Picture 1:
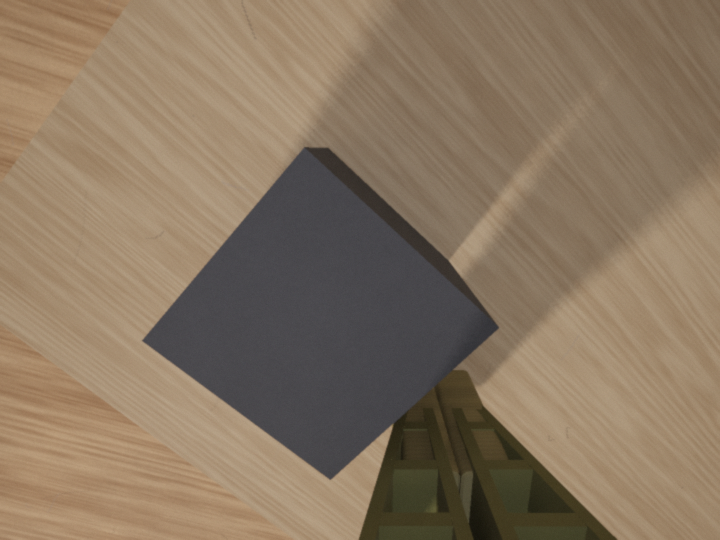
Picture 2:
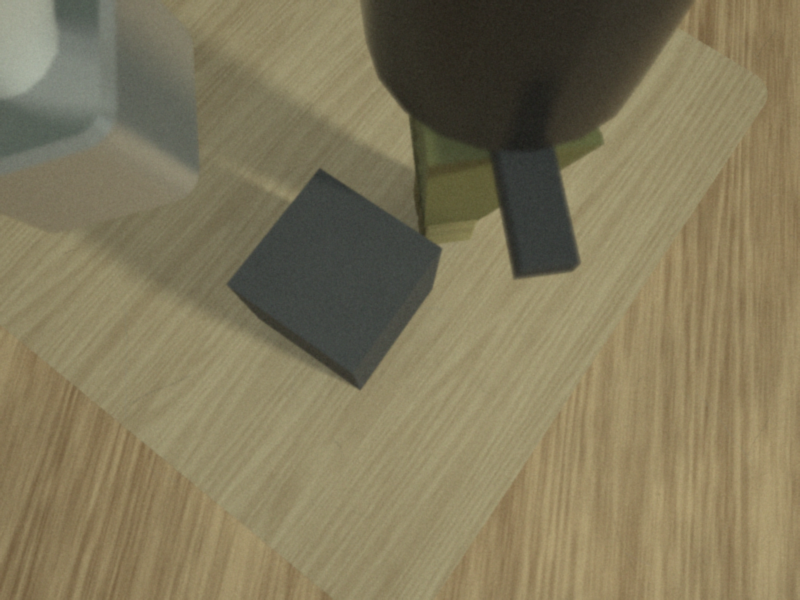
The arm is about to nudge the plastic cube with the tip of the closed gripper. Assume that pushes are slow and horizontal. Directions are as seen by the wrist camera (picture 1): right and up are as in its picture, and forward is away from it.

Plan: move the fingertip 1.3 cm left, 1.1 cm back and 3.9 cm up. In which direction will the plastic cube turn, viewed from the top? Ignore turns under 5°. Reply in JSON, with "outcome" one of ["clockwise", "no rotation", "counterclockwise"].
{"outcome": "counterclockwise"}
